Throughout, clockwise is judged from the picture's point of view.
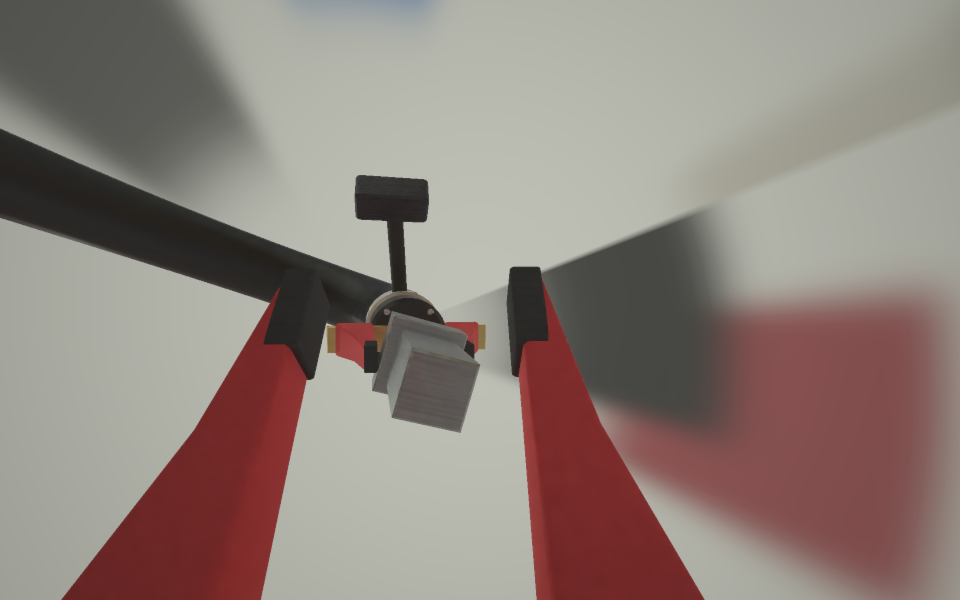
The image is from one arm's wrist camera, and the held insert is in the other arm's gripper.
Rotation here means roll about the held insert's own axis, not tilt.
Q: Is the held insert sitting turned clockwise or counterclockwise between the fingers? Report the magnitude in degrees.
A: Clockwise, 16 degrees
